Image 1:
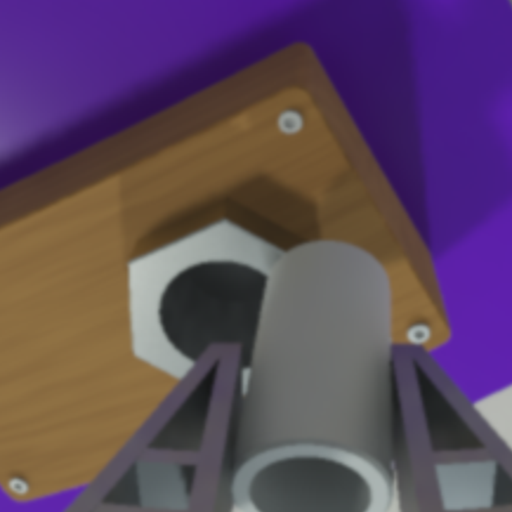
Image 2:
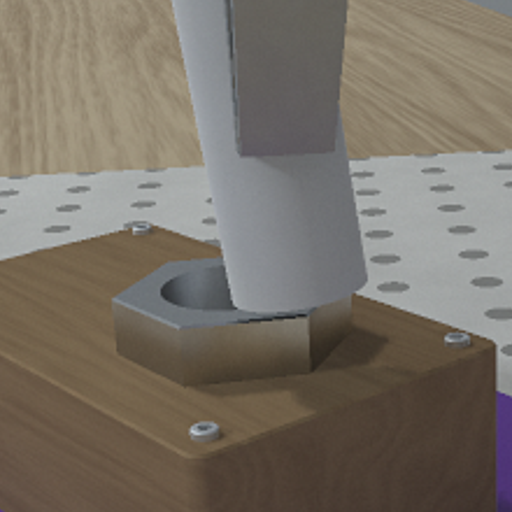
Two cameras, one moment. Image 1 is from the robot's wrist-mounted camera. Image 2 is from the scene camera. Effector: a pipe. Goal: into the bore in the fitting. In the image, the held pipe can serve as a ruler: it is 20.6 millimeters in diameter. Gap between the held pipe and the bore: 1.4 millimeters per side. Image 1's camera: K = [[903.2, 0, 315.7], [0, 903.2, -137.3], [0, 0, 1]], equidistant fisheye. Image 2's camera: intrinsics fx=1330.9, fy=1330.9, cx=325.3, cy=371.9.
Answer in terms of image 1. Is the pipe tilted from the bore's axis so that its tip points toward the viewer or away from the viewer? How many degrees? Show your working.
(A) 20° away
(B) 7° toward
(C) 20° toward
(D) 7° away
If it were straight, the pipe would be seen about 29° from end-on
It's seen about 36° from end-on
Its rear end leans 36 - 29 = 7° away from the viewer, so its tip points toward the viewer
So: B
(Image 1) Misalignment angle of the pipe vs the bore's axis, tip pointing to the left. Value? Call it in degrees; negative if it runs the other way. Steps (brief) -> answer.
Tip at x=328, y=291
30 mm back along its center line: x=318, y=409
If it were straight, that would be at x=330, y=391
The difference has a component of 10.1 px to the left
At about 7.26 px/mm, that's 10.1 / 7.26 = 1.4 mm
Its rear end leans asin(1.4 / 30) = 3° that way, so its tip points to the right
So: -3
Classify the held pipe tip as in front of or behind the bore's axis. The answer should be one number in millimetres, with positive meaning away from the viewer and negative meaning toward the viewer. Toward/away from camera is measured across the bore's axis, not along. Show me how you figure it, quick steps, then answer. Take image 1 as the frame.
Image 1: tip at x=328, y=291, bore at x=224, y=317
Image 2: tip at x=300, y=289, bore at x=232, y=286
Let g be the gap along the axis, d the offset away from image 1's camera, and s the offset to the right in image 1
s ≈ 17.2 mm
In image 1 it looks -7.5 mm out along the axis: 0.52 g + 0.85 d - 0.09 s = -7.5
In image 2 it looks -1.1 mm out along the axis: 0.95 g - 0.31 s = -1.1
Solving: g = 4.5 mm, d = -9.7 mm
So: -9.7
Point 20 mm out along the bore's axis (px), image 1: x=212, y=379
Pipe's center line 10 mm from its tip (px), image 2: x=288, y=225
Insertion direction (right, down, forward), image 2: [0.04, 0.92, 0.38]
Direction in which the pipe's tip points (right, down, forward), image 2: [0.17, 0.92, 0.34]
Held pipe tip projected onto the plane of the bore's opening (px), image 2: x=301, y=317
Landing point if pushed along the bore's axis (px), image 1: x=327, y=278
